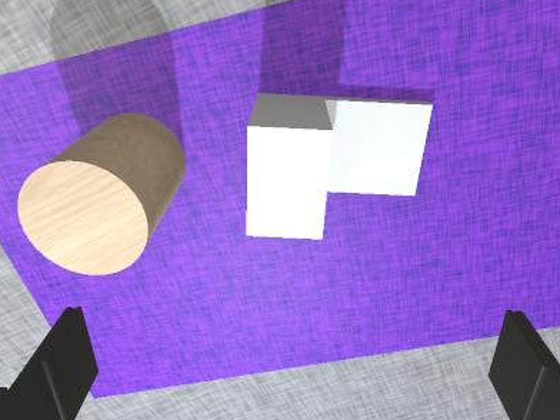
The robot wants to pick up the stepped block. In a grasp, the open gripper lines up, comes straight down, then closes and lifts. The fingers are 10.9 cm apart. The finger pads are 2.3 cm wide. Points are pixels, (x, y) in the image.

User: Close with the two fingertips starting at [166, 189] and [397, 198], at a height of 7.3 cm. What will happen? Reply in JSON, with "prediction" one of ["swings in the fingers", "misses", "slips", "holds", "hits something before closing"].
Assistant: {"prediction": "misses"}
